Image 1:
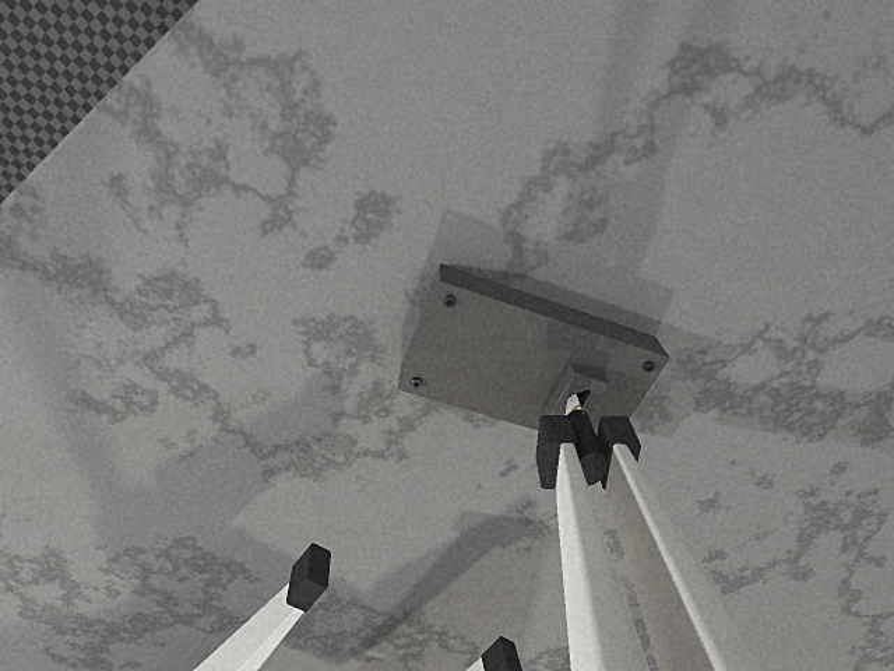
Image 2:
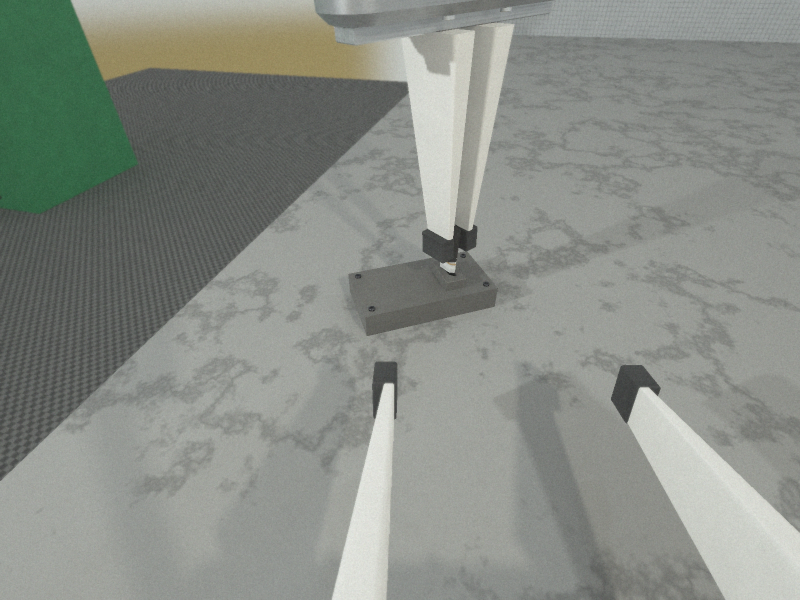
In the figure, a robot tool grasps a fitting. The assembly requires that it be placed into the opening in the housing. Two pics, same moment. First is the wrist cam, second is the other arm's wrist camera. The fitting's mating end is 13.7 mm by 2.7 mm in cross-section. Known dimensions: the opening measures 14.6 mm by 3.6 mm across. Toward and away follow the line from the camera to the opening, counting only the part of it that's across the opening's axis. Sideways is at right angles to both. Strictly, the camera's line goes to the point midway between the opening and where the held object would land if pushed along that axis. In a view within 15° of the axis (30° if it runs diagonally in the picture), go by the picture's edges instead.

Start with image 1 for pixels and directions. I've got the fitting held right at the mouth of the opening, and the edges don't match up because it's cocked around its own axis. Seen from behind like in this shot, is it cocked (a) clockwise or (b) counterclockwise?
b
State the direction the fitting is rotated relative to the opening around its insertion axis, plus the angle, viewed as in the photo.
counterclockwise, 19.9°
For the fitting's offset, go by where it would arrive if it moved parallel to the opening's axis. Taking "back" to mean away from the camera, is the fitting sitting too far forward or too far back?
too far forward
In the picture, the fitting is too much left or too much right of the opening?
Too much left
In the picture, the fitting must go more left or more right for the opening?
More right
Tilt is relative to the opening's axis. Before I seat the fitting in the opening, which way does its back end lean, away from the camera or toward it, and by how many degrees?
Away from the camera, by 2.5 degrees.
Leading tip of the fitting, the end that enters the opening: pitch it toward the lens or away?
Away
